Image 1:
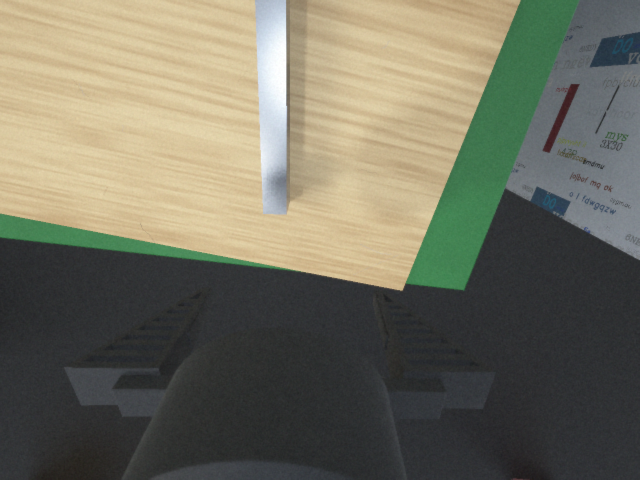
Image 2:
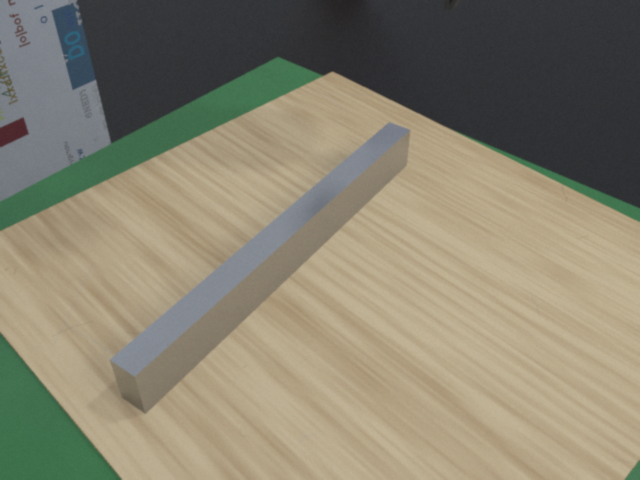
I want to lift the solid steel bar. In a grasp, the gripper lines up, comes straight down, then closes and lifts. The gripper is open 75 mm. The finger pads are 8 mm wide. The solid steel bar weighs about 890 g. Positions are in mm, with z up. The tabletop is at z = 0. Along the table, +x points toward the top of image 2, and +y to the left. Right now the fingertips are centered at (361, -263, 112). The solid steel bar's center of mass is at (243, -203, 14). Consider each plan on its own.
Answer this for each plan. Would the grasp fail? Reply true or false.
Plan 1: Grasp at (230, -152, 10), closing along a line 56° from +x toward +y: true
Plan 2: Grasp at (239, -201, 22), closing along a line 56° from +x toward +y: false
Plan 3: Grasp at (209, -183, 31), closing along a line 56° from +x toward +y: true
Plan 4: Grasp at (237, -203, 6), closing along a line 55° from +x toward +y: false
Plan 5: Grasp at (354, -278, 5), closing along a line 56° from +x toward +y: true
